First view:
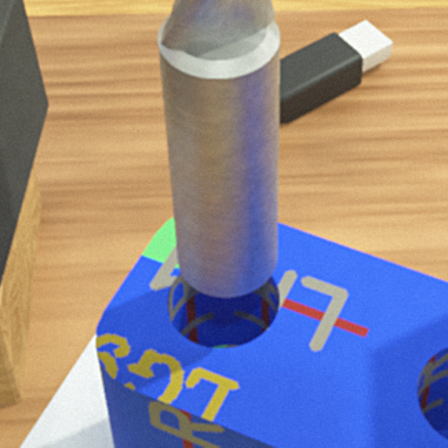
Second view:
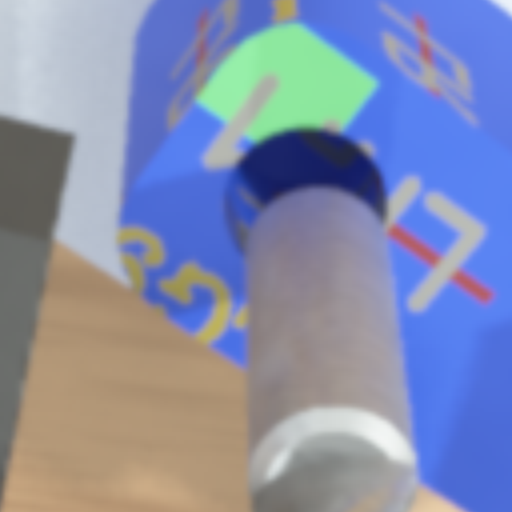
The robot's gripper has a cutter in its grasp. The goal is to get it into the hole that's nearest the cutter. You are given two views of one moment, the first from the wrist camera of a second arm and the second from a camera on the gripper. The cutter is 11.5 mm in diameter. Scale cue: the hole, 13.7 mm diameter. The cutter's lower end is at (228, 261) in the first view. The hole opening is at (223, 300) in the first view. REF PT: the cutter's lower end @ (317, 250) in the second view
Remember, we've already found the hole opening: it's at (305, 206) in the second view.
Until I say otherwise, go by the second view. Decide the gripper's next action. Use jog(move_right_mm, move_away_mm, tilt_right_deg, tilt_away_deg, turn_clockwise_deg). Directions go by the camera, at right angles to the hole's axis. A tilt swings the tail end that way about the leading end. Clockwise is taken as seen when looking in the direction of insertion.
jog(-0.7, -0.3, 0, 0, 0)
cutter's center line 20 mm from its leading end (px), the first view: (223, 146)
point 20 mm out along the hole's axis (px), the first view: (218, 193)
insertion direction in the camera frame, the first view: [-0.05, 0.72, 0.69]
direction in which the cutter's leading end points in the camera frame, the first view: [-0.05, 0.72, 0.70]
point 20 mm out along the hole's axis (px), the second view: (313, 318)
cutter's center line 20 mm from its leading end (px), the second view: (325, 371)
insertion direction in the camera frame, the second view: [-0.05, -0.64, 0.77]
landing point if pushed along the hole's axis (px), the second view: (314, 209)
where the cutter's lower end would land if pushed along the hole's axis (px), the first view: (229, 300)
